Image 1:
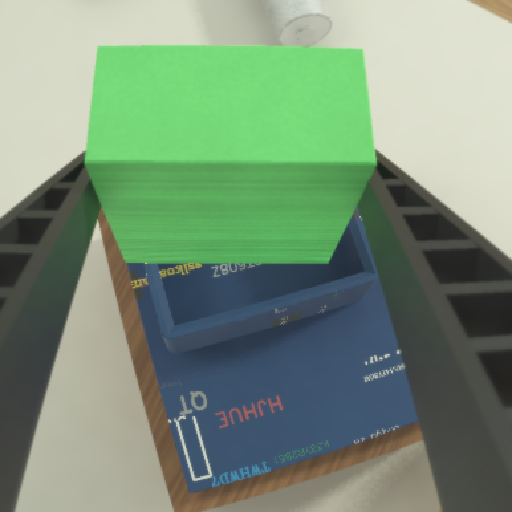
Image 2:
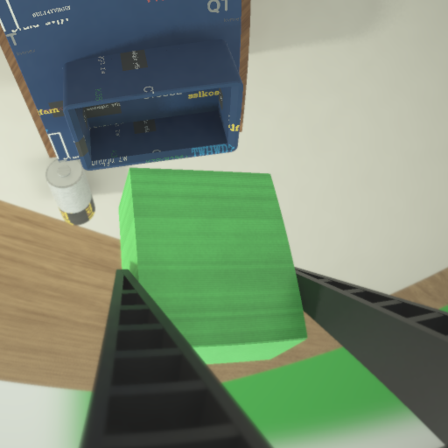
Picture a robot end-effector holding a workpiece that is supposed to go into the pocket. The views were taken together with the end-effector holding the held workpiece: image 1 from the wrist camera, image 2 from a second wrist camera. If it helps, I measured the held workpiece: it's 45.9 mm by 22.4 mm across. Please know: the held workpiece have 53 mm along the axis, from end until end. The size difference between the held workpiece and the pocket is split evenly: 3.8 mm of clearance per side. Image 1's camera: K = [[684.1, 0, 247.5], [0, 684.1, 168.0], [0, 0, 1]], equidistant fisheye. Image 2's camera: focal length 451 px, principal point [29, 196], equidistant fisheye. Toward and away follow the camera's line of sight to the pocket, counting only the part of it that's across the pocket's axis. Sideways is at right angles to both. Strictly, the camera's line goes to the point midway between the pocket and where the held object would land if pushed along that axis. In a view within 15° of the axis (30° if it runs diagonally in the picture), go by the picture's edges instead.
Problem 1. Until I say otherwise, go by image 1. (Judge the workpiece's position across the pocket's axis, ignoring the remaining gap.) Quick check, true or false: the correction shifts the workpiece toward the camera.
False
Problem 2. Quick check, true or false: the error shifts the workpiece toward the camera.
True
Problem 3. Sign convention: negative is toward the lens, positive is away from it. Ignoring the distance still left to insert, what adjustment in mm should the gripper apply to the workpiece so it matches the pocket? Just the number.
3
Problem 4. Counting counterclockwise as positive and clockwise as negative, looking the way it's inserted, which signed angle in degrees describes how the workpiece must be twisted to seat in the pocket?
16.0°
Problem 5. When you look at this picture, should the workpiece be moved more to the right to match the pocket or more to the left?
right
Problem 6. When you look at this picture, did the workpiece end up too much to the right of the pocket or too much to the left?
left
